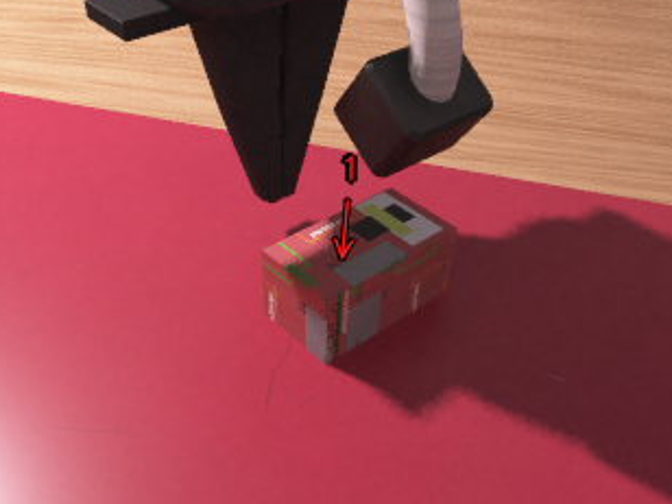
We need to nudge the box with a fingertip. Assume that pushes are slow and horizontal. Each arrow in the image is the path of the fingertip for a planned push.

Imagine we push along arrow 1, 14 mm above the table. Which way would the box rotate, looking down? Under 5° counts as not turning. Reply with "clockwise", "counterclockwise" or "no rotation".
no rotation
